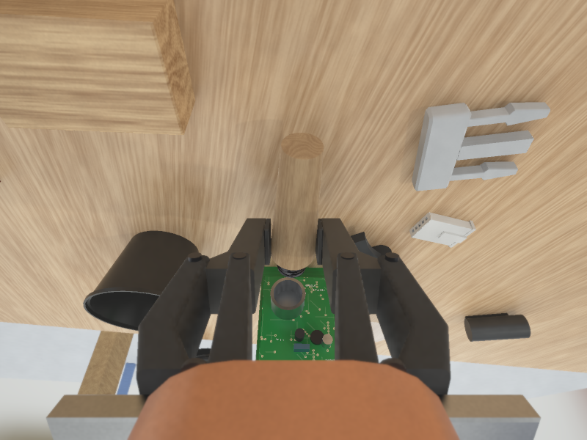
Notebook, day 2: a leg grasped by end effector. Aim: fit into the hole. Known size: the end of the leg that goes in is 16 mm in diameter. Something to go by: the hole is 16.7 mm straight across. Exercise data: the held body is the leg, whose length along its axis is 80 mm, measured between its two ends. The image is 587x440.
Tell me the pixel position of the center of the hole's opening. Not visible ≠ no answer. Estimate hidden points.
(288, 293)
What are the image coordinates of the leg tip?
(291, 265)
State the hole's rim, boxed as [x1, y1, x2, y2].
[273, 280, 302, 306]
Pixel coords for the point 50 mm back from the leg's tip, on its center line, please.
(297, 203)
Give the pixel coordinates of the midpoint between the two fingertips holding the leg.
(293, 235)
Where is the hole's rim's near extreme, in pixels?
(287, 306)
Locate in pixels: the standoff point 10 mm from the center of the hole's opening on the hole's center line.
(288, 285)
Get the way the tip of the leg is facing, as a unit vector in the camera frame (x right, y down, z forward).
[-0.05, 0.63, 0.78]
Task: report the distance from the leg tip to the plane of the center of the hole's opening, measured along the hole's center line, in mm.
19.8 mm
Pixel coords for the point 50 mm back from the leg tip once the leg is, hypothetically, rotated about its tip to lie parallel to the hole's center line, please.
(295, 206)
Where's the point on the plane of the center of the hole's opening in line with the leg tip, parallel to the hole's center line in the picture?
(290, 282)
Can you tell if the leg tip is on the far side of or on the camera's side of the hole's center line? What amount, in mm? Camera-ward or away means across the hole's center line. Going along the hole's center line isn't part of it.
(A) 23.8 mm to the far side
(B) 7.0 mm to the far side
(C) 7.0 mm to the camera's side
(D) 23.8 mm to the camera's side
B
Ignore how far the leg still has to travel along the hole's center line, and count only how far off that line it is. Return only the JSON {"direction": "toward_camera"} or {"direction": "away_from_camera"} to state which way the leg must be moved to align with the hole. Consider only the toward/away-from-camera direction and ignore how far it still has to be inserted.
{"direction": "toward_camera"}
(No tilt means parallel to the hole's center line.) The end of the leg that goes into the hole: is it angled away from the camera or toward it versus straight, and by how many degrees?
Toward the camera, 2°
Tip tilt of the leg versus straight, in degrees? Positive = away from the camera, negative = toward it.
-2°
